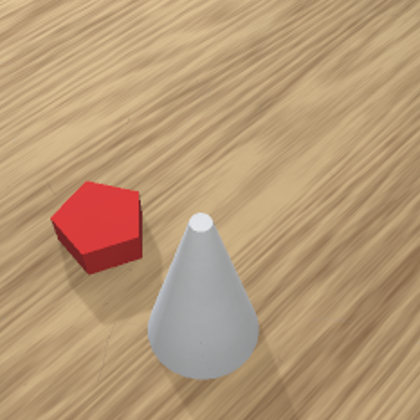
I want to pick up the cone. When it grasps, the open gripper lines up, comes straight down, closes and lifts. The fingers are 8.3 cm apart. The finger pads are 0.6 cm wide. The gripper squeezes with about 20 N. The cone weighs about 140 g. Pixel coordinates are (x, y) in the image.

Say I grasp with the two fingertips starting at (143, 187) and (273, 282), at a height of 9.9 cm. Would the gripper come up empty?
No
